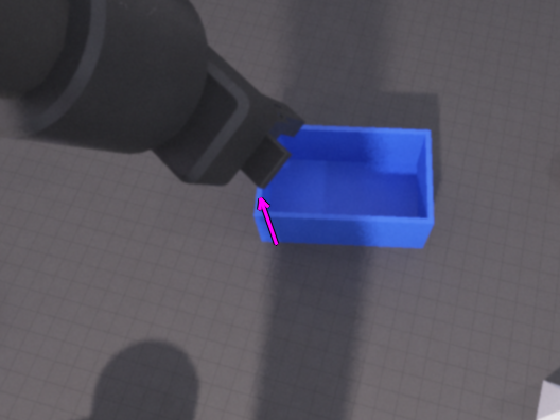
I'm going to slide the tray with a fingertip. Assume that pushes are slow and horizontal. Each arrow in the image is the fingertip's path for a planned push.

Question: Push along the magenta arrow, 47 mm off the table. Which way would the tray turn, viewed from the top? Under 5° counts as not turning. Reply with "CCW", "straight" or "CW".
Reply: CW

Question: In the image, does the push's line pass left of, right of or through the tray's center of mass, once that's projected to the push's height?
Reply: Left of it

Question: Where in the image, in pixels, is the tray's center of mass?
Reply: [344, 189]

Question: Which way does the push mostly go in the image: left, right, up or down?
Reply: up

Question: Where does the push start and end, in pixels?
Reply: From [276, 243] to [260, 199]
